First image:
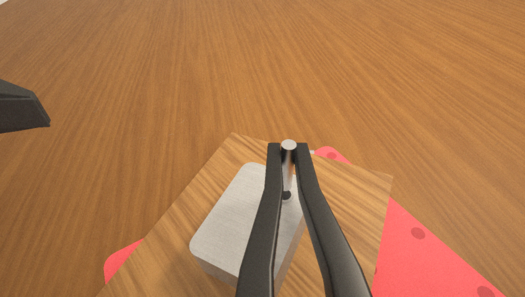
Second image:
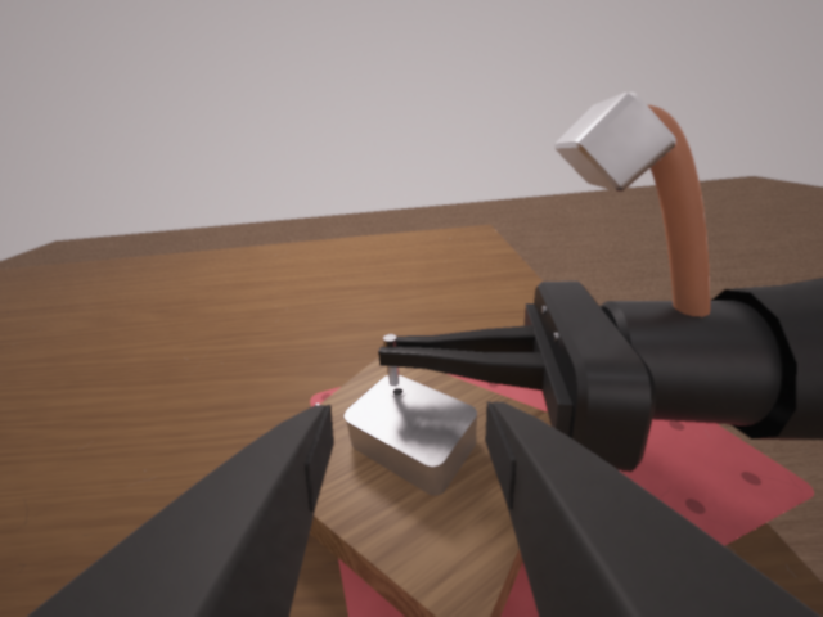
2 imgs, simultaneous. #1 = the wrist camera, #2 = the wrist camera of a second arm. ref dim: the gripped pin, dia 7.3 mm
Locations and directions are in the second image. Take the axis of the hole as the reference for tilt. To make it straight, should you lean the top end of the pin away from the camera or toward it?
toward
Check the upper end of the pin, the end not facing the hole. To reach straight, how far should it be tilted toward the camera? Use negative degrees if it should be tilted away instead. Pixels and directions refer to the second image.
5.2°
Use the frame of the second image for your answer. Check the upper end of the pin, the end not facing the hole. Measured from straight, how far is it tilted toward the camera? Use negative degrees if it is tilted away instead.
-5.2°
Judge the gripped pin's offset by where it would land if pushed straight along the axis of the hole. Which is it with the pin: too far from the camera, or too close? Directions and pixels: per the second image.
Too far from the camera, 1 mm.
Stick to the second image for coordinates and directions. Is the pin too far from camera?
Yes
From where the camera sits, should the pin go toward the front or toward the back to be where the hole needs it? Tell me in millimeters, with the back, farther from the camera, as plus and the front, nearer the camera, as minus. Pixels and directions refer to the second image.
-1 mm
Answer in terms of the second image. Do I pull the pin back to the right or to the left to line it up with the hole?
right
